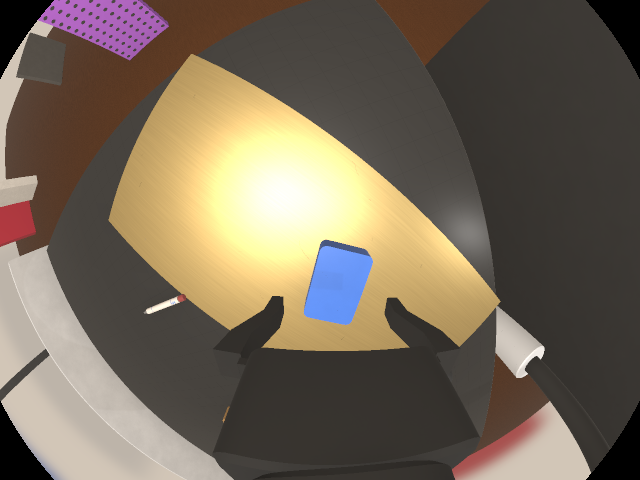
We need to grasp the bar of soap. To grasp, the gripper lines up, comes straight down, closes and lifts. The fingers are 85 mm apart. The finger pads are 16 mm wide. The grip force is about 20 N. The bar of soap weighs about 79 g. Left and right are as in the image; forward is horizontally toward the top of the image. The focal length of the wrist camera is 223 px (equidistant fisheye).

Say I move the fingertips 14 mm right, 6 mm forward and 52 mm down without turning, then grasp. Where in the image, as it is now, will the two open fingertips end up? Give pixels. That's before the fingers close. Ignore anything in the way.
(305, 274) and (386, 275)

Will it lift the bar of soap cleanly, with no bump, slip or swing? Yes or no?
Yes
